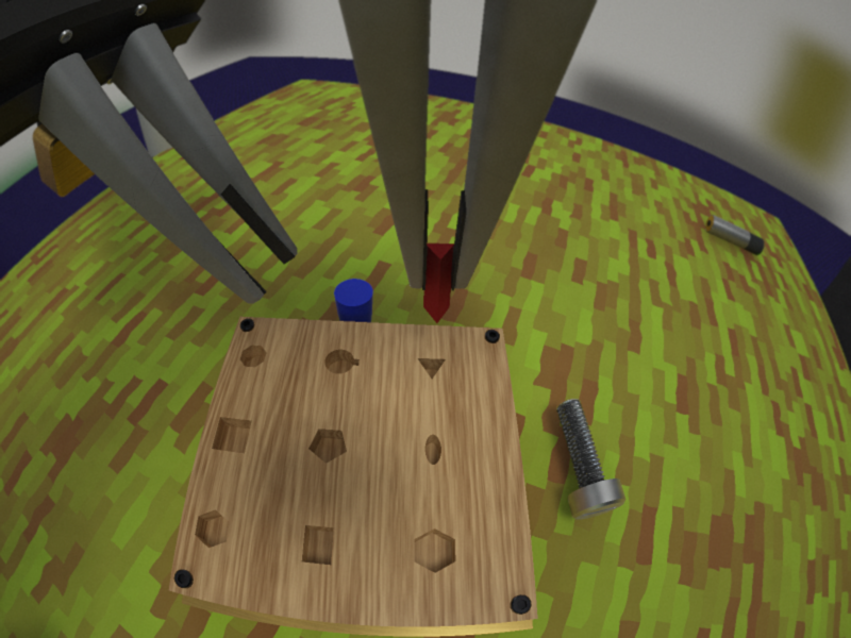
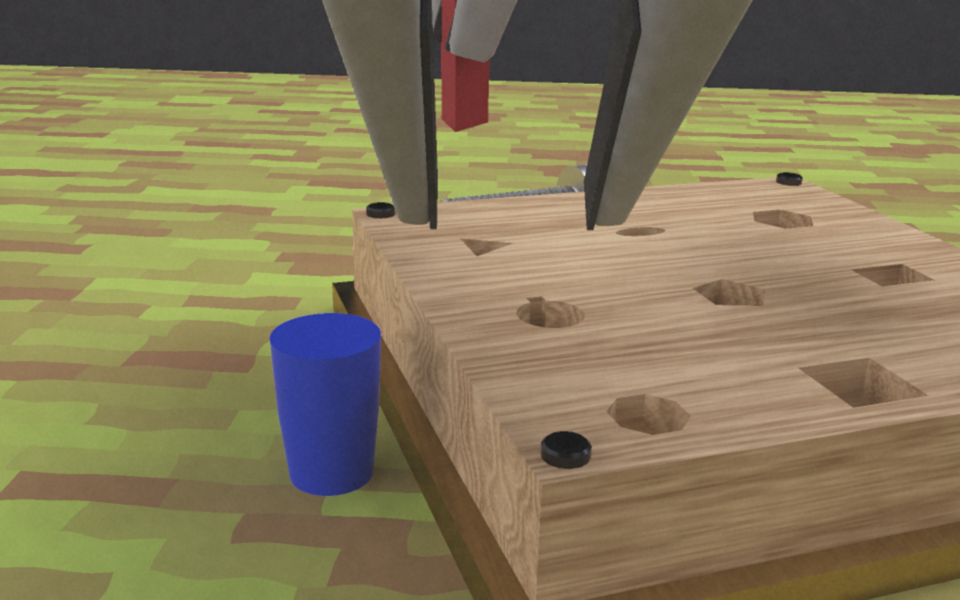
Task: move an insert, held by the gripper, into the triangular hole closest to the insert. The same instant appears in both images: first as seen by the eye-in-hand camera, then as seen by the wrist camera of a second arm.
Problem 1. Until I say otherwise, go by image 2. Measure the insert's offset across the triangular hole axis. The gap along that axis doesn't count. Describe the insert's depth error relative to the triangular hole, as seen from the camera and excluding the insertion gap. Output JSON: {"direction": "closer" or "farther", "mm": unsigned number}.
{"direction": "closer", "mm": 2.0}

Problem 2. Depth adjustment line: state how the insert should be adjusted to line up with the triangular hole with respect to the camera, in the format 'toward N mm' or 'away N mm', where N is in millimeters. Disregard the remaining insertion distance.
away 2.0 mm

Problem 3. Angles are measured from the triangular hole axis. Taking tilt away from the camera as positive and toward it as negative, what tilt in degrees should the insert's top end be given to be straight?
+3.6°

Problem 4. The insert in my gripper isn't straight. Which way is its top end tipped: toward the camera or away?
Toward the camera.

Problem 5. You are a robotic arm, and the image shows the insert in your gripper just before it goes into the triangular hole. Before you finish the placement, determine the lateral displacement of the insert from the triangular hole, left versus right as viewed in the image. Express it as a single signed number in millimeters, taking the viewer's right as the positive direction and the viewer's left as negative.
-4.9 mm
